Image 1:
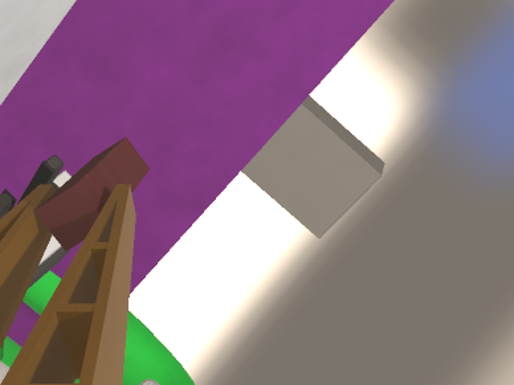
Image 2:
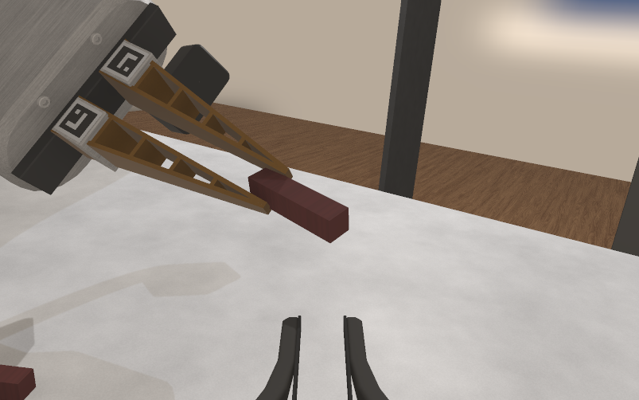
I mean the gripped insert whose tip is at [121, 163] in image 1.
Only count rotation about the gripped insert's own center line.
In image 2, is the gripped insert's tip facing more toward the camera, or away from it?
Toward
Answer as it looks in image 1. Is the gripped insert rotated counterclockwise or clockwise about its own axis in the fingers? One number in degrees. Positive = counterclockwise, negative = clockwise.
32
